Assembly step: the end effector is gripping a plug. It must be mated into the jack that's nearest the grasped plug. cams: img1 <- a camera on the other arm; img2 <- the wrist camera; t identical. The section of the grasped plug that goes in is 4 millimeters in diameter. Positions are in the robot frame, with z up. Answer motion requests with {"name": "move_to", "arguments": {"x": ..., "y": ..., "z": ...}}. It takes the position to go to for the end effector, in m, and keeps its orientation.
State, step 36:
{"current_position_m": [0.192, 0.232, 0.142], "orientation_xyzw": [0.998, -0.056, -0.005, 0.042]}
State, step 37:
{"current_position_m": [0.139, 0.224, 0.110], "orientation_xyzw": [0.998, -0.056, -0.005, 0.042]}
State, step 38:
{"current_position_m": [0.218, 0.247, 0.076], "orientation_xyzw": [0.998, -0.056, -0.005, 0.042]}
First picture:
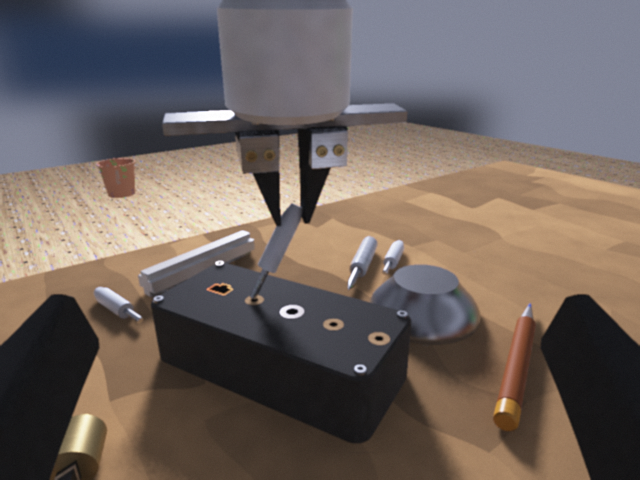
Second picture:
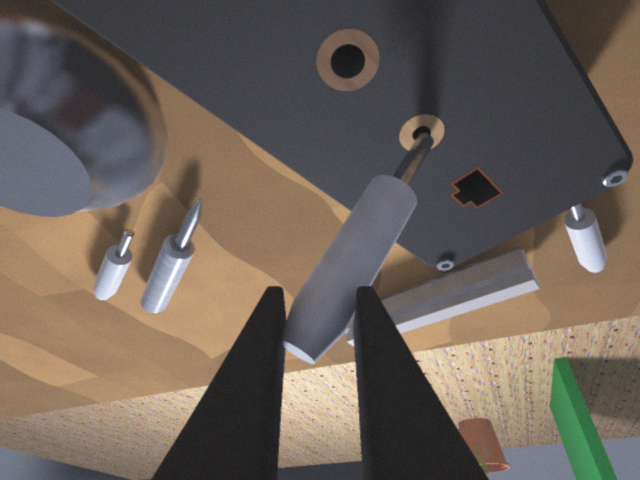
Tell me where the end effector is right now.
[0.218, 0.247, 0.076]
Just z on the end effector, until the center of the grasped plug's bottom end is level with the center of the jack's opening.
{"name": "move_to", "arguments": {"x": 0.218, "y": 0.247, "z": 0.075}}
